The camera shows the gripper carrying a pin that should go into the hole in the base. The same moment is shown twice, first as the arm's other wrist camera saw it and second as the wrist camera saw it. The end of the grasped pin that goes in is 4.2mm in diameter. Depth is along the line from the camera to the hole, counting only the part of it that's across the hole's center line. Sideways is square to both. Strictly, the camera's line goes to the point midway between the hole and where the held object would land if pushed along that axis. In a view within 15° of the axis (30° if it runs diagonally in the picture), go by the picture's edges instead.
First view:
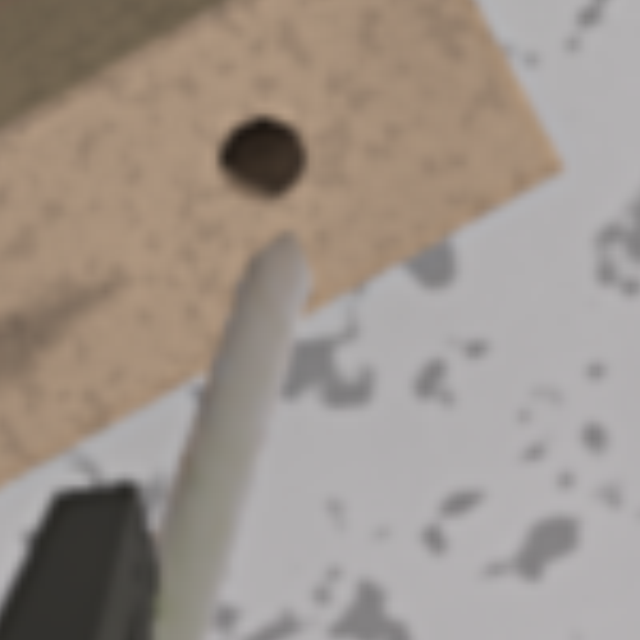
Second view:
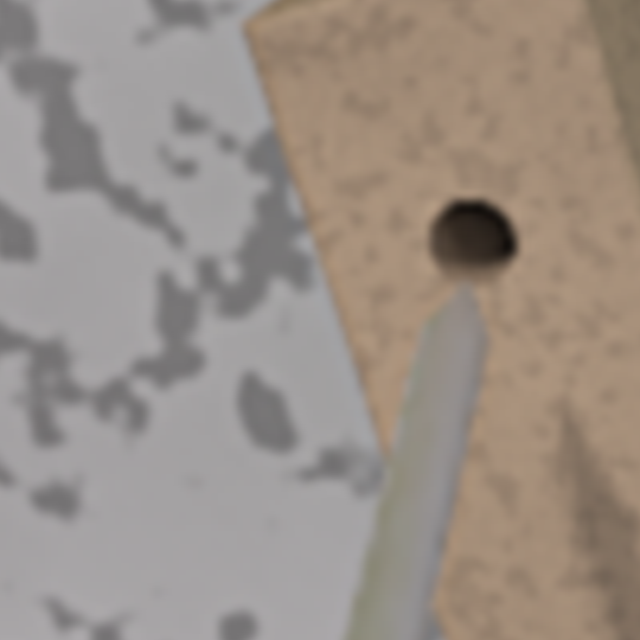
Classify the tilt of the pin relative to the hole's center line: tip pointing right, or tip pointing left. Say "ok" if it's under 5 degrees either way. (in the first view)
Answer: right
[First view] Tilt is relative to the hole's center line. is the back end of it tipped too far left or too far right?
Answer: left
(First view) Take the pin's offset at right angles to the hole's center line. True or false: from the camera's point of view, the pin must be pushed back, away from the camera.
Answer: False
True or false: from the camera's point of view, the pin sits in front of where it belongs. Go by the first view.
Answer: False
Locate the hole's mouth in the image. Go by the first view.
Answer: [262, 159]
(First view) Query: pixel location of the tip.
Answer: [290, 233]
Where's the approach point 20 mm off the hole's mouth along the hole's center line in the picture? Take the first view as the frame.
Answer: [308, 263]
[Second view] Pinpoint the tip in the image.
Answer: [467, 284]
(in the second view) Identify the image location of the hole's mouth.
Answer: [472, 242]
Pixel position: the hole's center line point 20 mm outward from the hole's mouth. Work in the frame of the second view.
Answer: [411, 326]
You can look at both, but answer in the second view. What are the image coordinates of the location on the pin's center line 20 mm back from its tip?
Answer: [423, 473]
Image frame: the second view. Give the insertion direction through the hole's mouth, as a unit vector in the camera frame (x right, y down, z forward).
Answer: [0.13, -0.35, 0.93]
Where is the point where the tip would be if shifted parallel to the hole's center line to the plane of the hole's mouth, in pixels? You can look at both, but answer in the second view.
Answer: [496, 243]
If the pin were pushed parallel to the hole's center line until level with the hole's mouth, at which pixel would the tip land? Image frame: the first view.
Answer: [267, 181]
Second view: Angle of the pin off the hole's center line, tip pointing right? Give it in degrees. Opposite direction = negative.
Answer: -2.5
